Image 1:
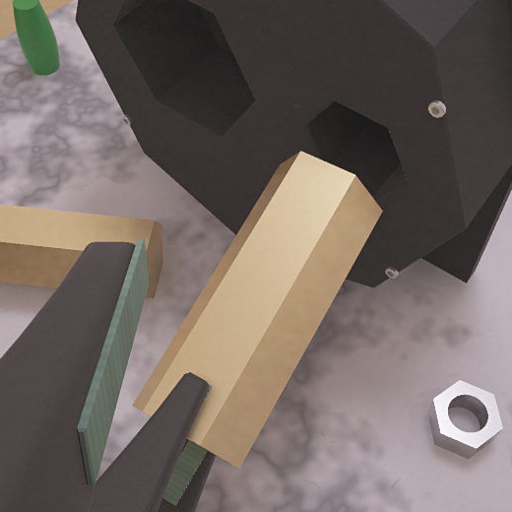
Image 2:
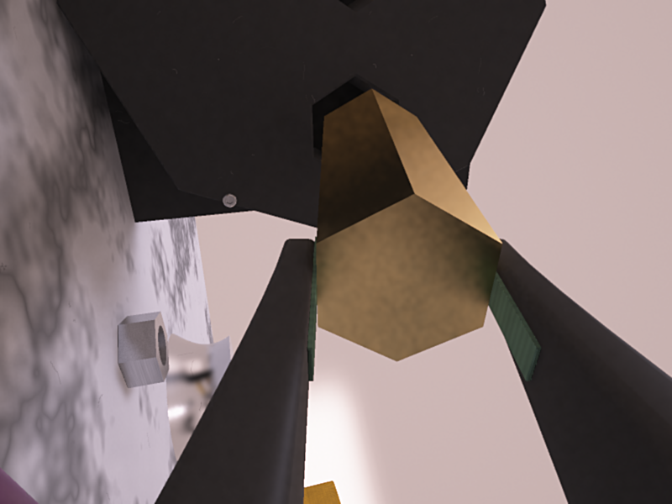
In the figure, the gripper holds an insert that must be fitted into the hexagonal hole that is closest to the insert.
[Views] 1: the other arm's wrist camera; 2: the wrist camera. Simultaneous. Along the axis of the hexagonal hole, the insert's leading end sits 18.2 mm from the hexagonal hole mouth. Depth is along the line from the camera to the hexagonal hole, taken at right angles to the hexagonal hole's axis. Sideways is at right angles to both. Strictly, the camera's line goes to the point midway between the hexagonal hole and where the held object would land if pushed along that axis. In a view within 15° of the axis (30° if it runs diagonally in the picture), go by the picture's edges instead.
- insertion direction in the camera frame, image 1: [0.58, -0.68, 0.46]
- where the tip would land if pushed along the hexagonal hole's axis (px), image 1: [358, 154]
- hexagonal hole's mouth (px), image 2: [355, 129]
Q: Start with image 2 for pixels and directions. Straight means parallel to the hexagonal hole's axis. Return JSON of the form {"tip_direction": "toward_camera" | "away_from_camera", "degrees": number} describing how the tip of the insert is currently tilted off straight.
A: {"tip_direction": "away_from_camera", "degrees": 9.5}
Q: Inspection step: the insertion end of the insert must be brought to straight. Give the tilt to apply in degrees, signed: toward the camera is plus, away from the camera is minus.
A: 9.5°
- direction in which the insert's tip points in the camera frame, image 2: [-0.01, -0.51, 0.86]
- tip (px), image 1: [330, 187]
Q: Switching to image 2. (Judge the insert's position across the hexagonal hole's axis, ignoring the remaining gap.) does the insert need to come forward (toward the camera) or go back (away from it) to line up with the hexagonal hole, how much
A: forward, 1 mm
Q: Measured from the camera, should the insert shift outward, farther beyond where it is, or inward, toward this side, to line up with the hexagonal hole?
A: Inward
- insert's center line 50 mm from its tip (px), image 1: [257, 311]
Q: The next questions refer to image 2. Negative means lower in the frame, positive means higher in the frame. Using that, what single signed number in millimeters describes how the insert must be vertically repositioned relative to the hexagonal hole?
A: +2 mm
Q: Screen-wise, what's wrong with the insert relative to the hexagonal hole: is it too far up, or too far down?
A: It's too far down on the screen.
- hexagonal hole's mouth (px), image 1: [353, 152]
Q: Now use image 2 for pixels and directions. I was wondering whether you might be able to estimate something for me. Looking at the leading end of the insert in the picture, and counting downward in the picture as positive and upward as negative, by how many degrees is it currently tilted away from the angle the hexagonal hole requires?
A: -11.9°
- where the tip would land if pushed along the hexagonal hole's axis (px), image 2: [355, 134]
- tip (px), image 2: [369, 142]
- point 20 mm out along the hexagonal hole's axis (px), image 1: [322, 187]
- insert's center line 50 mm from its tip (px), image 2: [382, 195]
